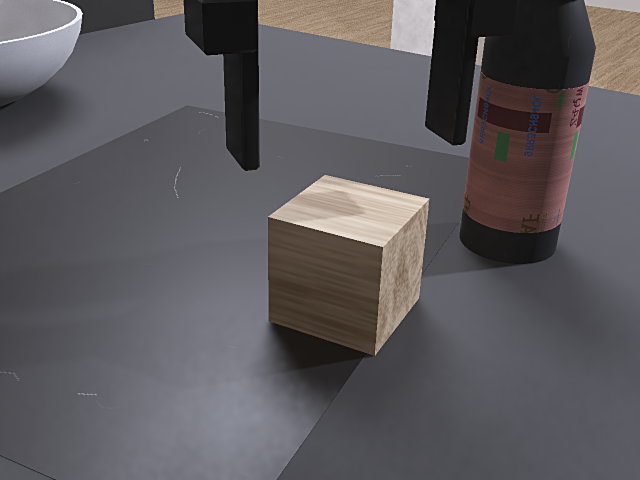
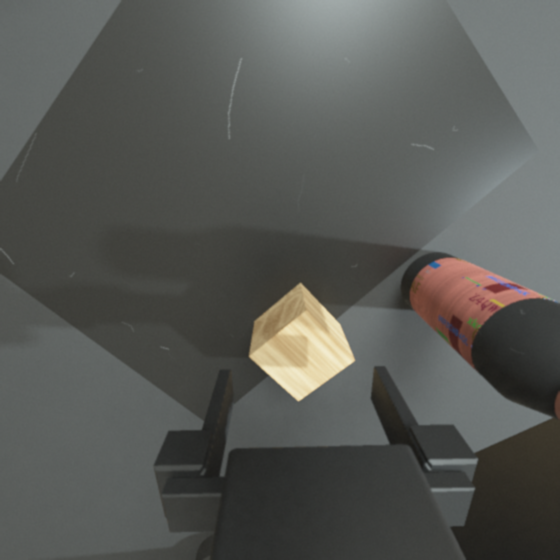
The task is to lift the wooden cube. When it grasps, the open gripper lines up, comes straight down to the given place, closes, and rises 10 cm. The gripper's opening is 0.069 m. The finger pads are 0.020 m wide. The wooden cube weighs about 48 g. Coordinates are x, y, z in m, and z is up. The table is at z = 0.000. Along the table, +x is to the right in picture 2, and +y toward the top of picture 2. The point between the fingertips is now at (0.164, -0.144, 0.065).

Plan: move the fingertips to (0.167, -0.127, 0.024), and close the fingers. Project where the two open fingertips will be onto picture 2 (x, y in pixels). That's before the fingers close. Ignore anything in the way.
(247, 317) and (359, 314)

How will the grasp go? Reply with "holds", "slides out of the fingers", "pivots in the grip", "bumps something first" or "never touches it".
slides out of the fingers

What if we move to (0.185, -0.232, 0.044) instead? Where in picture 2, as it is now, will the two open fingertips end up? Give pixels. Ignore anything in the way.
(276, 471) and (378, 469)

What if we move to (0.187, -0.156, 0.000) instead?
(279, 338) and (374, 336)
